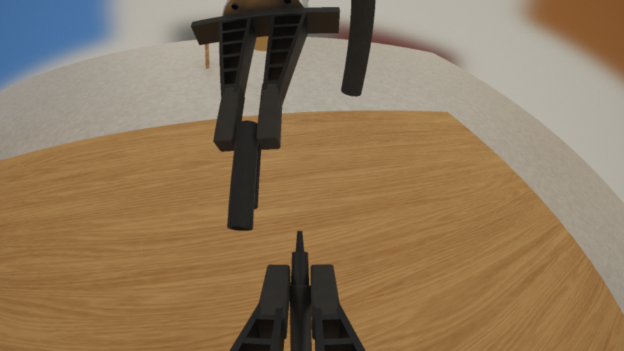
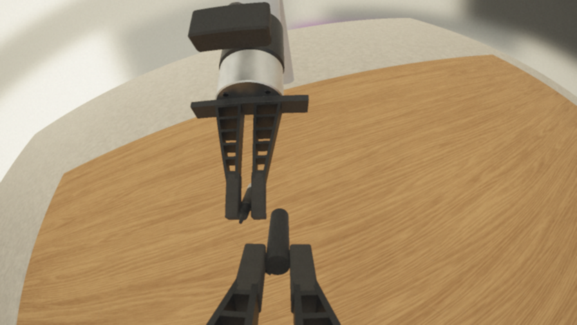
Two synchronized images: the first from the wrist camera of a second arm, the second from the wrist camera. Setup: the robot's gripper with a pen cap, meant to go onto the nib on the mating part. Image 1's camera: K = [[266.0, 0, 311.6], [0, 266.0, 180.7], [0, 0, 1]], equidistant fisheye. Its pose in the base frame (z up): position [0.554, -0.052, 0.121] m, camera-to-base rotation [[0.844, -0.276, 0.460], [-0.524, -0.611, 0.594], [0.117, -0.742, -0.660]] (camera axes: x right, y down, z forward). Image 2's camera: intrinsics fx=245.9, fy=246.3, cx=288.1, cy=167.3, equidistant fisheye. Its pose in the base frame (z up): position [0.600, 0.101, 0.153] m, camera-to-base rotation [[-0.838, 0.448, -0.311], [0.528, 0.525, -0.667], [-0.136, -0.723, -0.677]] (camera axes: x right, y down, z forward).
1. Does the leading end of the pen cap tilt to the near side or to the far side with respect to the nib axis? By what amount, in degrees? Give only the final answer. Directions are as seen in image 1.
0°
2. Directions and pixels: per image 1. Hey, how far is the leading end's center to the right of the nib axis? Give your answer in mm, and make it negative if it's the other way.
-25.0
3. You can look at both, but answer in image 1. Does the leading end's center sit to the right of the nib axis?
No
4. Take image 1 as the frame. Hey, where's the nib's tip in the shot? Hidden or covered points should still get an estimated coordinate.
[299, 231]
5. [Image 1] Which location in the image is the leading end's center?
[240, 228]
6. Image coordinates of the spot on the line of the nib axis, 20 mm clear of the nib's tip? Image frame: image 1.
[299, 186]
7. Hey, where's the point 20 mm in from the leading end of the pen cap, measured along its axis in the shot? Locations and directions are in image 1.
[242, 183]
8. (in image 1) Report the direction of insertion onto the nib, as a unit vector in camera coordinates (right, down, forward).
[0.01, 0.94, -0.35]
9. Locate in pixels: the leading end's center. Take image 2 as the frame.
[279, 216]
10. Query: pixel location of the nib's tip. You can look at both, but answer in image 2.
[240, 222]
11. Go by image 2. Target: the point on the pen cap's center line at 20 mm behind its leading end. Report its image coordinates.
[278, 232]
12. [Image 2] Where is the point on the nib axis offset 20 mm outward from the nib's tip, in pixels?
[234, 239]
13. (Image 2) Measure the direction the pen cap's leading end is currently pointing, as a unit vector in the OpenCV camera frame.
[-0.01, -0.26, 0.96]
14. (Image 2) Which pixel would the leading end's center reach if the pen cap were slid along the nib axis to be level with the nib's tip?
[279, 216]
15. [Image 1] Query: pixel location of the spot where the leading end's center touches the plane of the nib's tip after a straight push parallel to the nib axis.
[240, 229]
